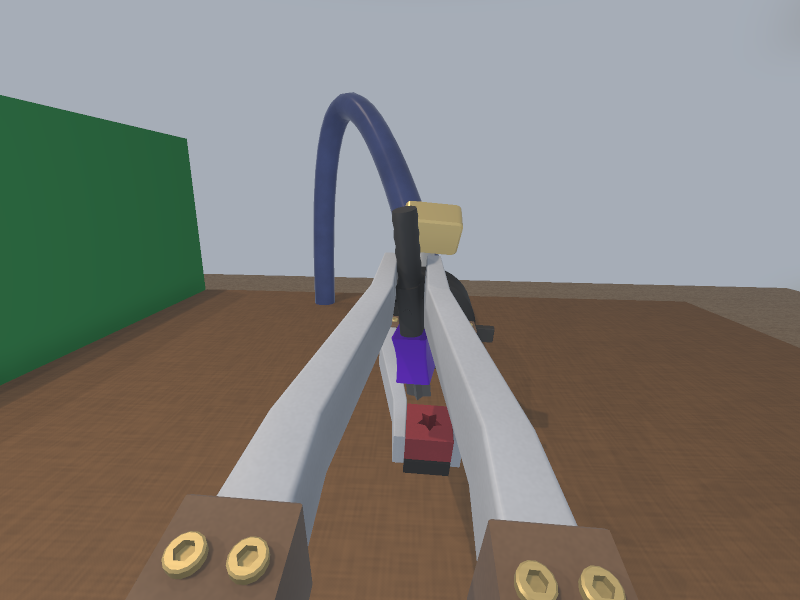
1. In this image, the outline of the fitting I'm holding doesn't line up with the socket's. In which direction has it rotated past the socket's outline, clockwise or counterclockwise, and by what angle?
Clockwise, 11°.

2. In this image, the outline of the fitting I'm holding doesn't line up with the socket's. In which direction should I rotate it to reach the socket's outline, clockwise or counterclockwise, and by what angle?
Counterclockwise, 11°.

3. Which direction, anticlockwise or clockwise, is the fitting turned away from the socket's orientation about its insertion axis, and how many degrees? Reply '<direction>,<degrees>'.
clockwise,11

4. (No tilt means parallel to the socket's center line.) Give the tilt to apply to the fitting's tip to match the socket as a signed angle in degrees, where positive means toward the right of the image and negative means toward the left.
-9°

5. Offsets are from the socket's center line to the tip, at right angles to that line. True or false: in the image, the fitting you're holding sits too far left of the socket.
True

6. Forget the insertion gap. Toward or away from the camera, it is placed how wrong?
Too much toward the camera

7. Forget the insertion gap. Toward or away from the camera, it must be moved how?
Away from the camera

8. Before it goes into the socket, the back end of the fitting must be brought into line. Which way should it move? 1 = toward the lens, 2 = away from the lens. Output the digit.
1
